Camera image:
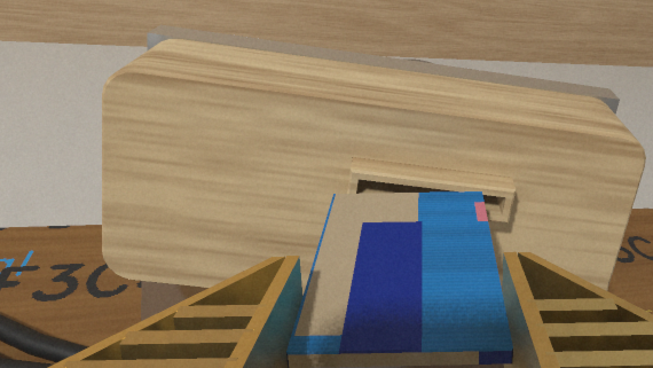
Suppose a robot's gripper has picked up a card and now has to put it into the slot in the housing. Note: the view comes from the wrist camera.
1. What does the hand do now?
Roll the card 9.9° clockwise, as seen from its tail end. Shift the card 4 mm right and 3 mm farther from the camera. Then slide it straight in.

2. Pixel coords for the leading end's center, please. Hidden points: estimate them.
(408, 197)

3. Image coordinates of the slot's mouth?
(431, 197)

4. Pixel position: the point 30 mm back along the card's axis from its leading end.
(400, 344)

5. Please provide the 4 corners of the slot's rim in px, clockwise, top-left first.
(358, 179), (506, 197), (501, 215), (355, 198)

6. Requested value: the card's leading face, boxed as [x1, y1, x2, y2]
[333, 190, 482, 204]

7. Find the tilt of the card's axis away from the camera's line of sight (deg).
30.9°

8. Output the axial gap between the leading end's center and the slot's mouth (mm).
4 mm

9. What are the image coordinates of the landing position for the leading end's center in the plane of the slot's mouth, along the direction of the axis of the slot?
(408, 184)

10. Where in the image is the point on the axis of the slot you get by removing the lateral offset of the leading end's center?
(432, 212)

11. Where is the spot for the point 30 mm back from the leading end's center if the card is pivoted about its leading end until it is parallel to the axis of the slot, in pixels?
(408, 350)
